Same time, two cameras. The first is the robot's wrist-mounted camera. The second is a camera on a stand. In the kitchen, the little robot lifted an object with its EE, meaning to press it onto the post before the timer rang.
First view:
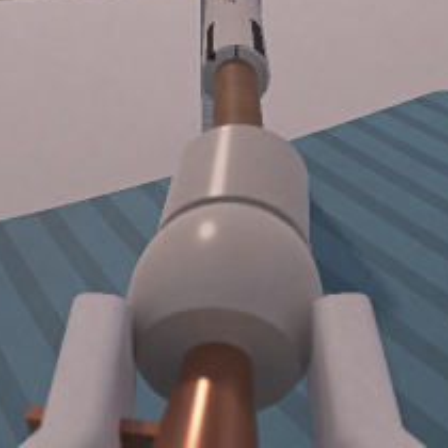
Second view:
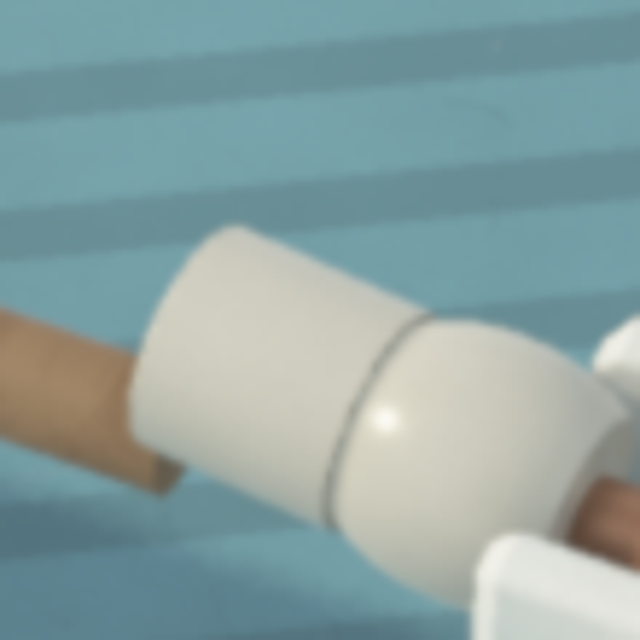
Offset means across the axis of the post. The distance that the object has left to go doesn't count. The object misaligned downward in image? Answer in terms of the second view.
No

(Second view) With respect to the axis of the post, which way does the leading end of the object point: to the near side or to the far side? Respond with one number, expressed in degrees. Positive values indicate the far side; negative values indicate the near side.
1

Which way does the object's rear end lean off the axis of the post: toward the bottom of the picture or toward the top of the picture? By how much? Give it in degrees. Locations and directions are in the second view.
Down, 5°

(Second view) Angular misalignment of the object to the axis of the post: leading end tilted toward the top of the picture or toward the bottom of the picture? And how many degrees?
Up, 5°

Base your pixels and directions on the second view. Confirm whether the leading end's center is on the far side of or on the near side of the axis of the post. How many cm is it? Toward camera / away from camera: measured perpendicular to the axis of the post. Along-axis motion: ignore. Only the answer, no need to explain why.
Near side, 1.07 cm

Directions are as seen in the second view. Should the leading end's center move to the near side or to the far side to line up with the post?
Far side
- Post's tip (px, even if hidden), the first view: [243, 255]
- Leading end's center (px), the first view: [240, 181]
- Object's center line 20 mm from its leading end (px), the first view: [228, 278]
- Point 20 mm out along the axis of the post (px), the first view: [247, 352]
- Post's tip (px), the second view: [180, 436]
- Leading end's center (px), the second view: [189, 334]
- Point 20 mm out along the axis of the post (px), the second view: [422, 521]
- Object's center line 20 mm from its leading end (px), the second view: [425, 442]
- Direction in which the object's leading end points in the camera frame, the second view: [-0.89, -0.37, 0.28]
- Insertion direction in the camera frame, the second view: [-0.92, -0.29, 0.25]
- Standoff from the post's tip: 0.13 cm
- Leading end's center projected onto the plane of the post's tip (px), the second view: [173, 328]
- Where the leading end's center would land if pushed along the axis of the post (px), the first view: [240, 176]
